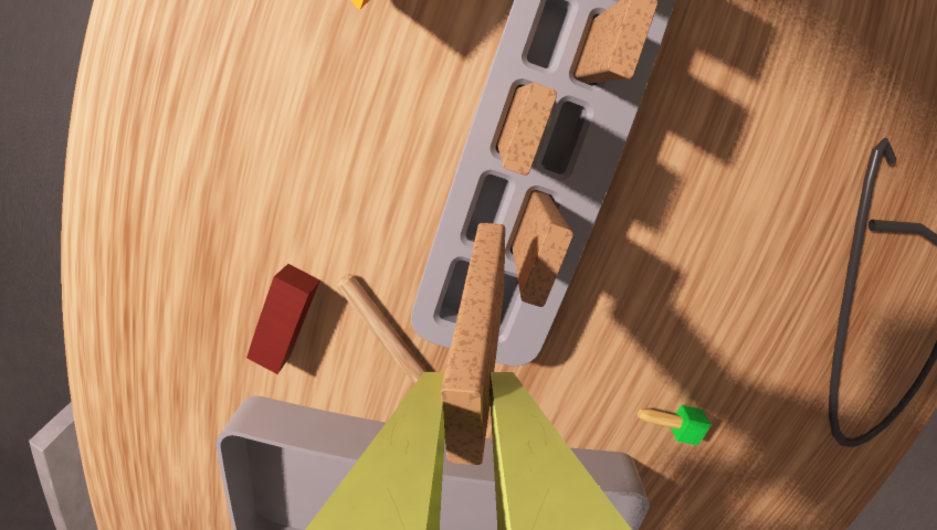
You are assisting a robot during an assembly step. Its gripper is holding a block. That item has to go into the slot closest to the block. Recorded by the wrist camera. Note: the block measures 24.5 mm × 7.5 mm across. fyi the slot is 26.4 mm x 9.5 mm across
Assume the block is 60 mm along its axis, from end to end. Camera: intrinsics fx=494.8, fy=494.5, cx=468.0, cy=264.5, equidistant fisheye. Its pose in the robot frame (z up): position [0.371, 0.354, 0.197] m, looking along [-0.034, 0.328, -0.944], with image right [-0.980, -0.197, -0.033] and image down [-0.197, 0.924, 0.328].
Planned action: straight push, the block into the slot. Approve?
No. Tilt the block's back end 6° to the right and 15° toward the top of the picture, pivoting on its tip. Twist it 18° clockwise, as seen from its back end. Shift the block 1 mm to the left and 4 mm toward the top of the picture. Then push it straight in.

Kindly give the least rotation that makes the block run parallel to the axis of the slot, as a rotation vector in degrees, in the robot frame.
[16, -3, 0]

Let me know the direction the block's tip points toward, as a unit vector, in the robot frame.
[-0.04, -0.28, -0.96]

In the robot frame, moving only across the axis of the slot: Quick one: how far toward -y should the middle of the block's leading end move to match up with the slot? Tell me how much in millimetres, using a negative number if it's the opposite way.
+4

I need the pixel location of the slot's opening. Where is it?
(487,211)

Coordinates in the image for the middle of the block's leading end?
(491,260)

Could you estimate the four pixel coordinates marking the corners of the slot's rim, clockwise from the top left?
(486,173), (511,181), (488,248), (463,240)

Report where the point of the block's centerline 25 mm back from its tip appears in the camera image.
(482,317)

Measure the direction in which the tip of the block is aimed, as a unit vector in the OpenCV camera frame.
[0.13, -0.56, 0.82]

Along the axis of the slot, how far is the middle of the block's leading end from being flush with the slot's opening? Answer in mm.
Hard to tell from nearly end-on: about 29 to 48 mm. A look from the side would help.

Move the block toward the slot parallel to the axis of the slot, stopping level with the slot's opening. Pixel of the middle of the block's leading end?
(490,223)

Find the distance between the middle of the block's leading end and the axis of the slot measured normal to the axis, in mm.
5
